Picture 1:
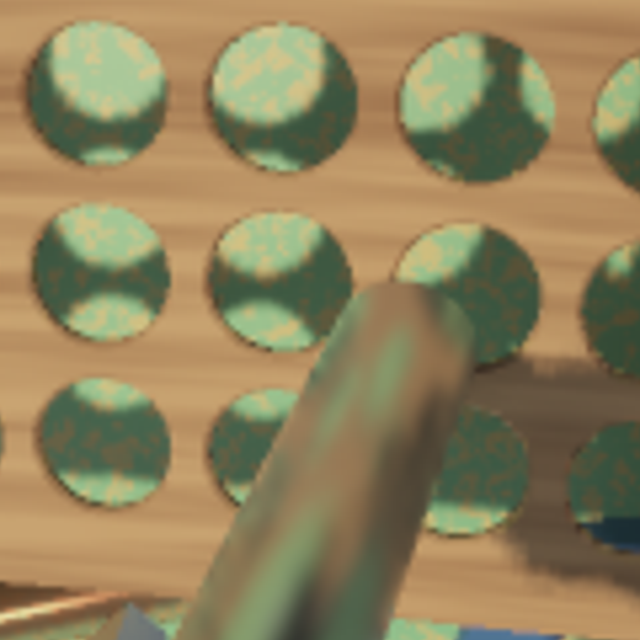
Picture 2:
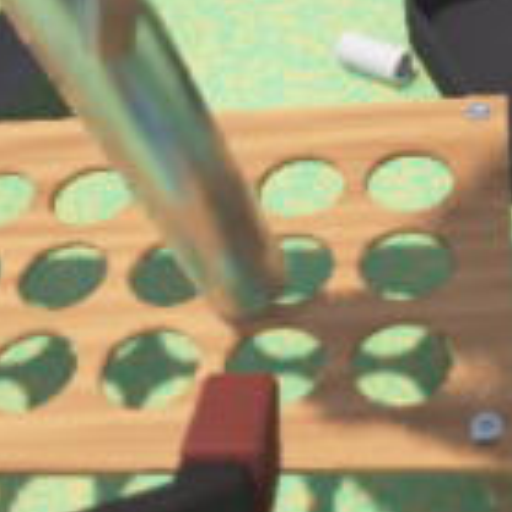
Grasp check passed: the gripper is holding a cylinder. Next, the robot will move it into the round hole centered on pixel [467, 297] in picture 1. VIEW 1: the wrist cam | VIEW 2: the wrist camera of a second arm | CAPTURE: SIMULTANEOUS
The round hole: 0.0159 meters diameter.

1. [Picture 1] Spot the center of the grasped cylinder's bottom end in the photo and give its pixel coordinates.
[405, 346]
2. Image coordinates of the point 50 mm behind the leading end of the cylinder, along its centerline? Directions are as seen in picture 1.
[292, 614]
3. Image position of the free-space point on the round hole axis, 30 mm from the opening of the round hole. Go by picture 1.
[447, 380]
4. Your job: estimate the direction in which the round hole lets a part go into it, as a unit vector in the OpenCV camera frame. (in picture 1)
[0.22, -0.47, 0.85]
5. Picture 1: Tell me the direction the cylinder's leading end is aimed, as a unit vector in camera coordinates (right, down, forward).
[0.29, -0.60, 0.74]
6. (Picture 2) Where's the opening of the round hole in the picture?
[288, 265]
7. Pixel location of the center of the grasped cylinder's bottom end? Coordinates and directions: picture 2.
[245, 276]
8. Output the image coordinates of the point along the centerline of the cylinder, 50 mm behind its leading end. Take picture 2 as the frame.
[125, 78]
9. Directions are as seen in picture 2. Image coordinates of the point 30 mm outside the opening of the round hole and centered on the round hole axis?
[252, 135]
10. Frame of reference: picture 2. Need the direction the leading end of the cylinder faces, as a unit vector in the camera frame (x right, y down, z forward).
[0.20, 0.57, 0.79]
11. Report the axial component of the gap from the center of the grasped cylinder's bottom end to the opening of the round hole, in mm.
3.3 mm
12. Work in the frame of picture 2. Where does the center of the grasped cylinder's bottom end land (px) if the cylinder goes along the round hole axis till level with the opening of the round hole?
[249, 288]
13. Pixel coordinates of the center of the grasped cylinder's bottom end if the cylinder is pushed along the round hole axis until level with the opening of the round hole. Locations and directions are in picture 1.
[408, 338]
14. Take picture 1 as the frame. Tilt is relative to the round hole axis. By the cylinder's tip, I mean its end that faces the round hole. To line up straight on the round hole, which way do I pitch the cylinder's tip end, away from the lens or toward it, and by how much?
Away from the lens, 11°
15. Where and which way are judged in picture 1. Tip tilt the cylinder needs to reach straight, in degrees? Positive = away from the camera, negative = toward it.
+11°
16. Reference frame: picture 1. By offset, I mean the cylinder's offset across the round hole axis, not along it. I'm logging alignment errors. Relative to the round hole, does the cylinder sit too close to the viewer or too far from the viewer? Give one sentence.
It sits too far from the viewer.
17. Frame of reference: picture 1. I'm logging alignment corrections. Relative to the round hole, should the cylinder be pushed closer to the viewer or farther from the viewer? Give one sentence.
It should be pushed closer to the viewer.
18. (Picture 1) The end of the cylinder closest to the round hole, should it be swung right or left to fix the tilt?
It should be swung left.
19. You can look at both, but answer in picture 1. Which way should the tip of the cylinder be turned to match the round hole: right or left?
Left
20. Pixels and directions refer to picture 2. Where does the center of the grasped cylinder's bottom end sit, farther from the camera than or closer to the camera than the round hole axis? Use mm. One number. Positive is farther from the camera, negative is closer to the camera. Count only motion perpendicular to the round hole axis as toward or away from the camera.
-2.7
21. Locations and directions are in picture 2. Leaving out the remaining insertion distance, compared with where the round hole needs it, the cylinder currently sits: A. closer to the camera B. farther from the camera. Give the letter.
A
